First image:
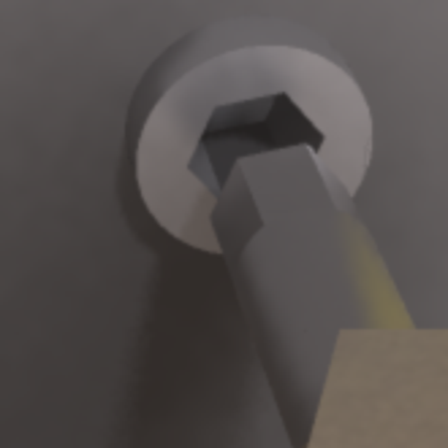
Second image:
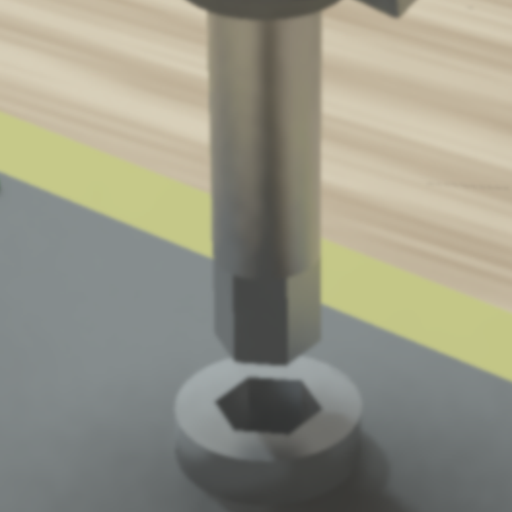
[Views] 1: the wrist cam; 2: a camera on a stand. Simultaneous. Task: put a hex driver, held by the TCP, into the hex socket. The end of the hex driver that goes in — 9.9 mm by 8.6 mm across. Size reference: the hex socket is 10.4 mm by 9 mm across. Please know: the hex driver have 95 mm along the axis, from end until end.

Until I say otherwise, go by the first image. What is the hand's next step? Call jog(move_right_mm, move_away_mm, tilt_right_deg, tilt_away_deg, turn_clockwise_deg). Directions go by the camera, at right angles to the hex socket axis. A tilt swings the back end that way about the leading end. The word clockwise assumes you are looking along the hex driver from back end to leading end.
jog(-0.1, 0.1, 0, 0, 0)
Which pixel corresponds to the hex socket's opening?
(256, 151)
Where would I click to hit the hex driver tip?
(276, 198)
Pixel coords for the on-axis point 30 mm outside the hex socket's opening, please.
(350, 378)
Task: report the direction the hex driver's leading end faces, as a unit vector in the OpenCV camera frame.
[-0.34, -0.36, 0.87]
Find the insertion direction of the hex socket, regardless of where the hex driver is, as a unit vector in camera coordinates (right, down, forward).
[-0.34, -0.36, 0.87]
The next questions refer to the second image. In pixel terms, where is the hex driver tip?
(267, 342)
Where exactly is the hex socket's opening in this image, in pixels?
(268, 405)
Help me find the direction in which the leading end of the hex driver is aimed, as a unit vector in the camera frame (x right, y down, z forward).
[-0.03, 0.87, 0.49]
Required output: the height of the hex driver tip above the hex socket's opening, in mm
7.0 mm
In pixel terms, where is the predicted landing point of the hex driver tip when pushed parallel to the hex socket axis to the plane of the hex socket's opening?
(268, 404)
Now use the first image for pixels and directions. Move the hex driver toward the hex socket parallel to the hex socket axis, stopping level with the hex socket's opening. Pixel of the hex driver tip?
(256, 150)
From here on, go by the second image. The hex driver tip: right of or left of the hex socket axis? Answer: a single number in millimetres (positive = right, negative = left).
0.0
